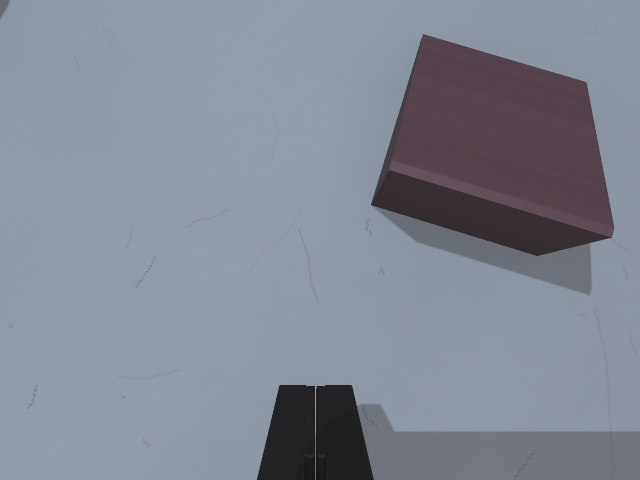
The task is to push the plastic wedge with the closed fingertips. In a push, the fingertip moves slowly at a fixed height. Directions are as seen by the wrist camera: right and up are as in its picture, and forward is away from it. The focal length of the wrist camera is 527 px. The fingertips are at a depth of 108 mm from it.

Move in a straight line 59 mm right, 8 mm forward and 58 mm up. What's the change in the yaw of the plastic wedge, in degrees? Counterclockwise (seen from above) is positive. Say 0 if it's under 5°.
37

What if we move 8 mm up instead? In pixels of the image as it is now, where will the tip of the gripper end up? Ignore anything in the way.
[316, 396]

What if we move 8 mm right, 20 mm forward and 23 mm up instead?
[349, 309]

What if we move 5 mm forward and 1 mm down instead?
[315, 430]

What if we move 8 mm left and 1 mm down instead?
[275, 437]
